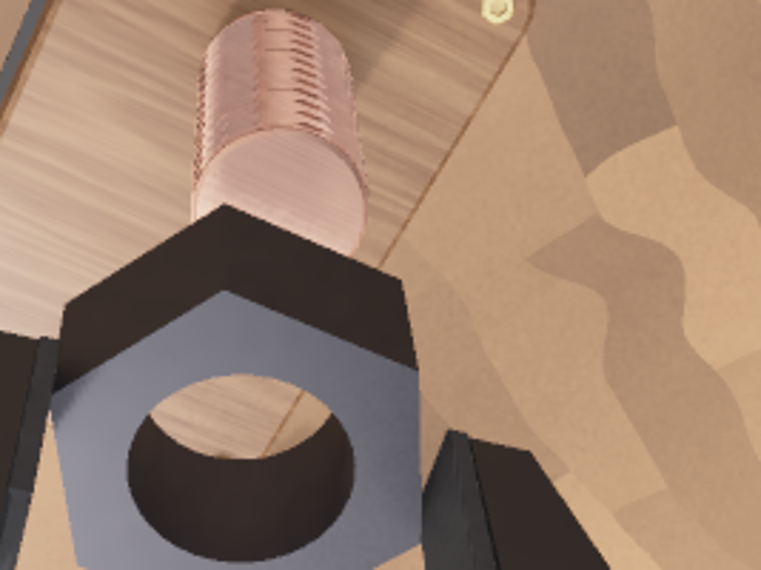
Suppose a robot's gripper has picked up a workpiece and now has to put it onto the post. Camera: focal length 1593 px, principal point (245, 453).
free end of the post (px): (280, 214)
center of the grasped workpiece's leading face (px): (240, 373)
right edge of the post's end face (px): (363, 211)
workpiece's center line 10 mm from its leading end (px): (240, 429)
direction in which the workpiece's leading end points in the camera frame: [-0.01, -0.56, 0.83]
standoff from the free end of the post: 23.6 mm
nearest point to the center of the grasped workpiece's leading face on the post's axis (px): (285, 320)
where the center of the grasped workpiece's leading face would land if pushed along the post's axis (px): (239, 262)
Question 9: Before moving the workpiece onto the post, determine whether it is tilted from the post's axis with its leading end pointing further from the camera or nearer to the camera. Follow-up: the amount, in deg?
0.3 degrees nearer
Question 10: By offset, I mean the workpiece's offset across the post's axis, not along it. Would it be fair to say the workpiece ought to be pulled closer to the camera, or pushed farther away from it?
pulled
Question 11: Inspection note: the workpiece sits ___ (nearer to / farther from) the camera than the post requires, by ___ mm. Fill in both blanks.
Farther from, 5.8 mm
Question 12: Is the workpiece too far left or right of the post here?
left
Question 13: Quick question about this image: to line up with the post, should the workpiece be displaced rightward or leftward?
It should be displaced rightward.
